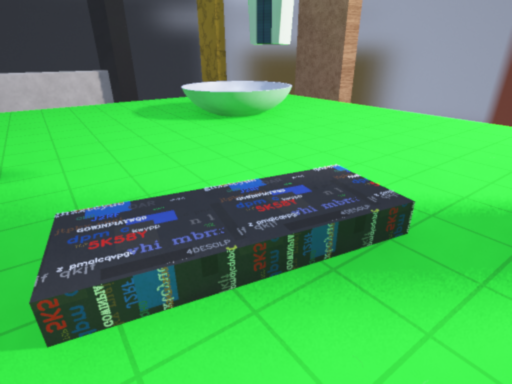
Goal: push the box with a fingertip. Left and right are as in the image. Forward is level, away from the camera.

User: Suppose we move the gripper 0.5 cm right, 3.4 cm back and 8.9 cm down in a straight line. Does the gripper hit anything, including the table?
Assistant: Yes.
